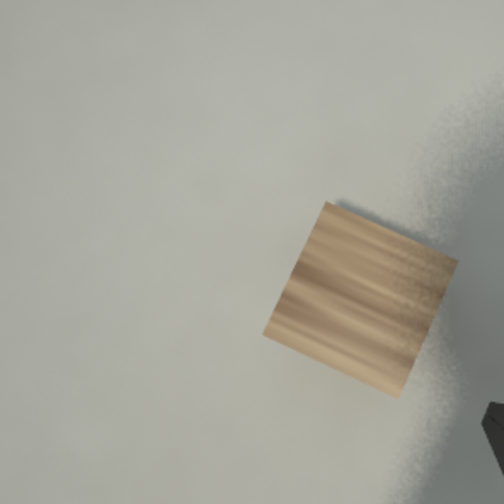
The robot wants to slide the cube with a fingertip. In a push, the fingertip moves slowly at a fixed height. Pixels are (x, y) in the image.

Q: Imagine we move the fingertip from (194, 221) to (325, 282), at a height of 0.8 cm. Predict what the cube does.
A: It slides along with almost no turn.
